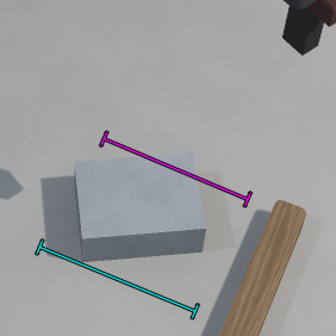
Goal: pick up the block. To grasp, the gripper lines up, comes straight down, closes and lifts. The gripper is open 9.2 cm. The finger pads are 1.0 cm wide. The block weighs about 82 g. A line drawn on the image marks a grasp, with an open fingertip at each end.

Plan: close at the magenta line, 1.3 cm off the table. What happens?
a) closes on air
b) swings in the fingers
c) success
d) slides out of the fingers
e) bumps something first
d
